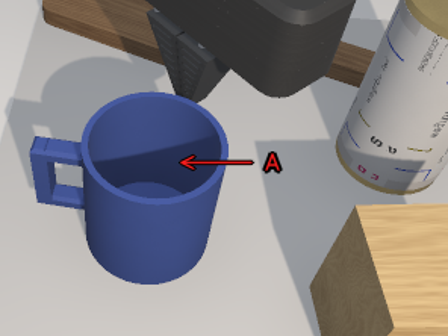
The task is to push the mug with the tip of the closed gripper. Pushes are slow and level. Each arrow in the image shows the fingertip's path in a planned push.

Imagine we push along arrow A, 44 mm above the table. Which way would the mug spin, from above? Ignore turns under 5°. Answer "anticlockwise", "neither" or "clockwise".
anticlockwise

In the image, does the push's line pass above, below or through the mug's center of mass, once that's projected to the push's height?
Above it

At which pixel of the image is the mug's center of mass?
(138, 195)

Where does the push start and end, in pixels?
From (251, 162) to (181, 162)
